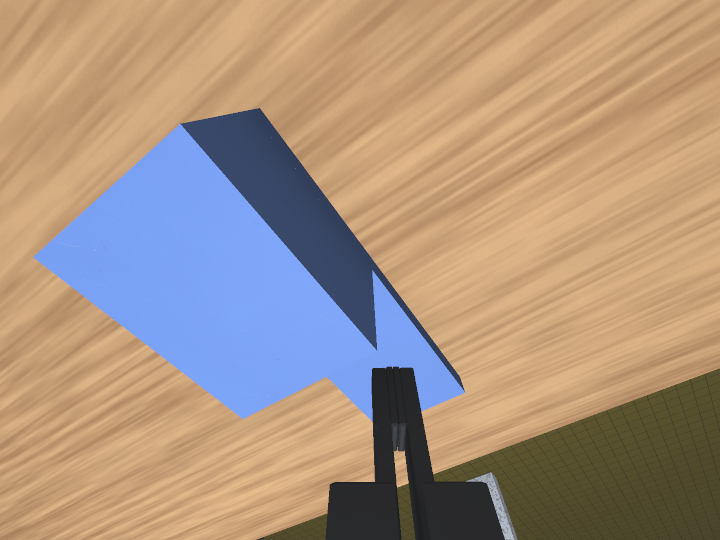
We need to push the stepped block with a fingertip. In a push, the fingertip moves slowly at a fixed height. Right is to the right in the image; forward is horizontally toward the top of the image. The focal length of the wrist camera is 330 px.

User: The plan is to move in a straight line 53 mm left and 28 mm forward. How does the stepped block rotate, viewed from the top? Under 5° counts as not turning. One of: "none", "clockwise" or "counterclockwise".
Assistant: none

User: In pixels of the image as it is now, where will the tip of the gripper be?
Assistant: [230, 315]
